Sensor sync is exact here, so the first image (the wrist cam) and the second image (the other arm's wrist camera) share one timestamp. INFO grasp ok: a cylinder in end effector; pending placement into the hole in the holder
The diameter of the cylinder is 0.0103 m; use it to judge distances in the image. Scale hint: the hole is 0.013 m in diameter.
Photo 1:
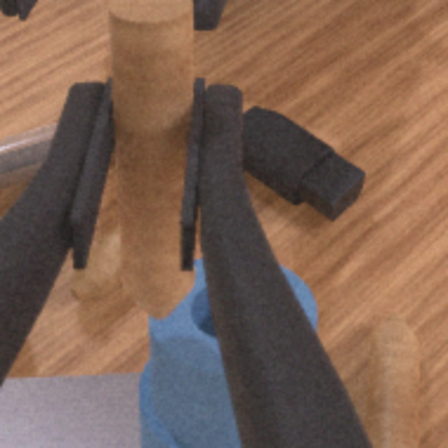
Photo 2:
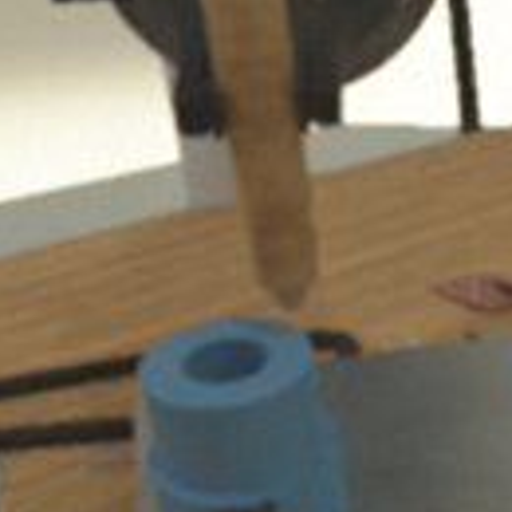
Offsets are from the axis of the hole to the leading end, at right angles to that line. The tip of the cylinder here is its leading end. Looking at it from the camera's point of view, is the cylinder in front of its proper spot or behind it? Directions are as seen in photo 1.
front
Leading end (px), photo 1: [159, 312]
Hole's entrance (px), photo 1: [233, 309]
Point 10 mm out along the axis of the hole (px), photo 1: [233, 257]
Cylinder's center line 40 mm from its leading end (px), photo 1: [152, 70]
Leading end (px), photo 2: [292, 307]
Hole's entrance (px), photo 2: [226, 360]
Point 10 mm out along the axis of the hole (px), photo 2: [214, 302]
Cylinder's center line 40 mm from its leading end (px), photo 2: [251, 48]
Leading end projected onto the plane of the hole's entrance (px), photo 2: [296, 333]
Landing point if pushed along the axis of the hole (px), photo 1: [160, 336]
